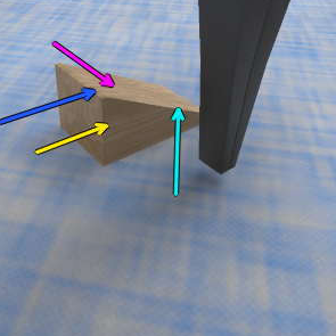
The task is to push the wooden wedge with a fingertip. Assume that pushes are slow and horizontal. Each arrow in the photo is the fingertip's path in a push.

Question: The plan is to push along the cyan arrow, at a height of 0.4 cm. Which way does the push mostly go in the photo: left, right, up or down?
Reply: up

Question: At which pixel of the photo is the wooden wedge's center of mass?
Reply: [122, 108]

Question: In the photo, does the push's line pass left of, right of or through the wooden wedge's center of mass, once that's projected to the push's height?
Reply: Right of it

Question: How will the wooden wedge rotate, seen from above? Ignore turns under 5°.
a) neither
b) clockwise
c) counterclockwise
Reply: c
